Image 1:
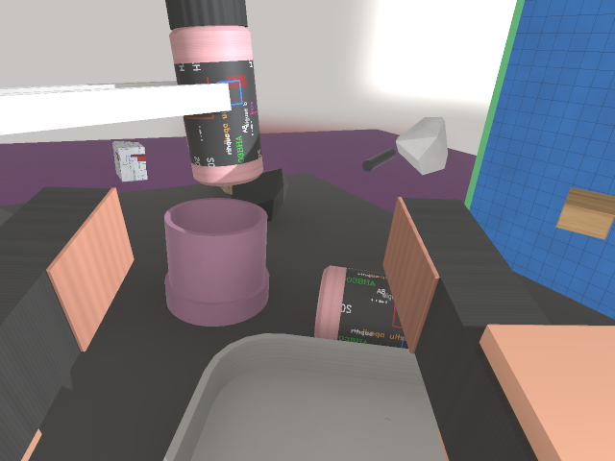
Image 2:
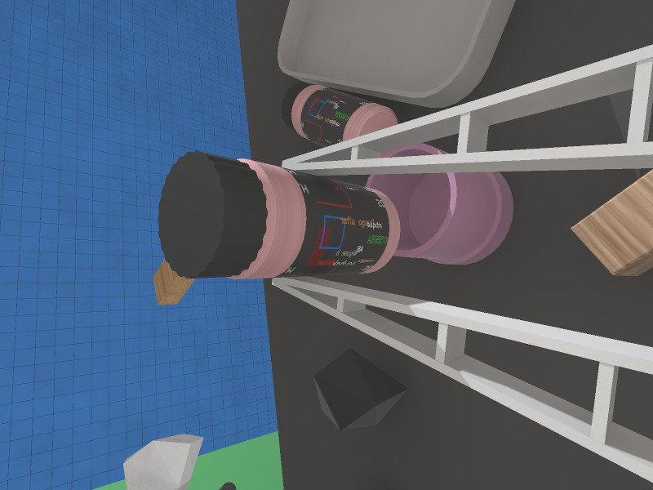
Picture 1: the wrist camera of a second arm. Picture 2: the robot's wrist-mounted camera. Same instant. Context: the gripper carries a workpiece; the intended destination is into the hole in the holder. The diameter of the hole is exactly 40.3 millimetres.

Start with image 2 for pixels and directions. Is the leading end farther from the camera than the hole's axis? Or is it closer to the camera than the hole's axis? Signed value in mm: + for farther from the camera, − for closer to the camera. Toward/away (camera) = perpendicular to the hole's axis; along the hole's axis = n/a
4.7
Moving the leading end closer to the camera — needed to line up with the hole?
Yes
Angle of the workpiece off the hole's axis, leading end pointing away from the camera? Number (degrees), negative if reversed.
7
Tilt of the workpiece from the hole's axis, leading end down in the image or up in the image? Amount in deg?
1° up
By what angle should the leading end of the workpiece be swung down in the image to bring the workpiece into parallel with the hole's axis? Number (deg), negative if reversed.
1
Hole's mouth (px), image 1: [217, 214]
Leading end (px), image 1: [229, 176]
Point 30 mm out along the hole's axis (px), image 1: [215, 148]
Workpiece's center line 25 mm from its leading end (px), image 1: [222, 122]
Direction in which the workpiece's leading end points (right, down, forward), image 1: [0.04, 0.91, 0.41]
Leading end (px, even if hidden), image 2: [366, 231]
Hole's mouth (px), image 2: [404, 199]
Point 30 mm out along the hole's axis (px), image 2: [351, 187]
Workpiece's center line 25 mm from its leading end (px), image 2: [323, 227]
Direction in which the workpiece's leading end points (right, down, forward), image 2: [0.66, 0.03, 0.75]
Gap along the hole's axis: 13.6 mm
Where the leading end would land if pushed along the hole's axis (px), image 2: [388, 233]
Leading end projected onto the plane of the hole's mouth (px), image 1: [229, 203]
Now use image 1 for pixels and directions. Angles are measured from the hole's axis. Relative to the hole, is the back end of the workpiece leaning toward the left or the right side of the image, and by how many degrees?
Toward the left side, 7 degrees
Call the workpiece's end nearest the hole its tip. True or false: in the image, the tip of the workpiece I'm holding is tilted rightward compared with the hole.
True
